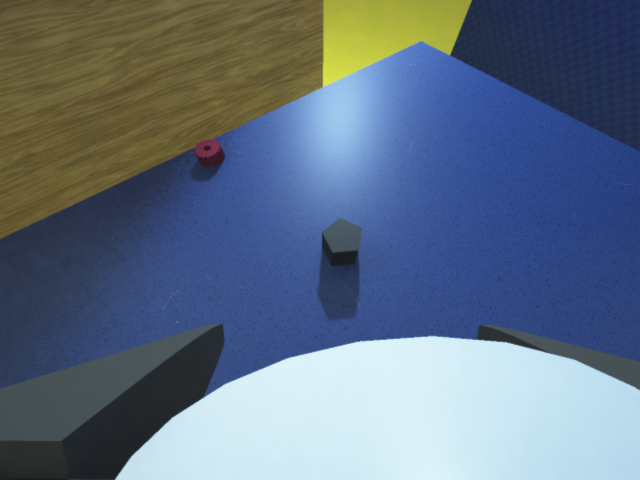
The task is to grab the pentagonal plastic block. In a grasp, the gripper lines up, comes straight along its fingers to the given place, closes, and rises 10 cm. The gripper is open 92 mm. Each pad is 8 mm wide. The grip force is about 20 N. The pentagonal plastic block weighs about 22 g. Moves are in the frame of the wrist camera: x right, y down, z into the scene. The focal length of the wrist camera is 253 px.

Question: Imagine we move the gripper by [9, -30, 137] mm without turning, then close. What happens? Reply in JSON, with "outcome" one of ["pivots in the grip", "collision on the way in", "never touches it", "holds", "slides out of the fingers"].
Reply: {"outcome": "holds"}
